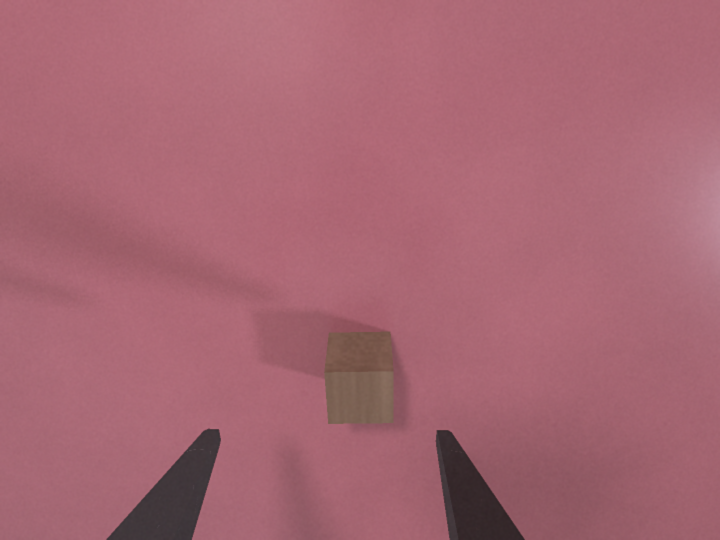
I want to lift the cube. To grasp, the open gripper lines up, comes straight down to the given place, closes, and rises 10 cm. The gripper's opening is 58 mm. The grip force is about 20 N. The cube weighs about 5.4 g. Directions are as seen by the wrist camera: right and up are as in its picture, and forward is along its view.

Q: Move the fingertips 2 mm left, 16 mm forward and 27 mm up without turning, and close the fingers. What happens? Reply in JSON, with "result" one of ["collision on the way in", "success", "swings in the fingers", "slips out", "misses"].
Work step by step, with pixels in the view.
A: Open fingertips: (228, 326) and (421, 327)
Their height above the table: 15 mm
Way in: clear.
Between the pads: nothing. They close 9 mm to the side of it.
Answer: {"result": "misses"}

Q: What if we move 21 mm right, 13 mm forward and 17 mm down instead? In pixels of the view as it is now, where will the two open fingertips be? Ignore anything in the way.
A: (304, 475) and (501, 477)

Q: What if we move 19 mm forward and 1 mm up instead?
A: (237, 411) and (426, 412)

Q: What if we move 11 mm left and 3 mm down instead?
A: (180, 443) and (395, 445)
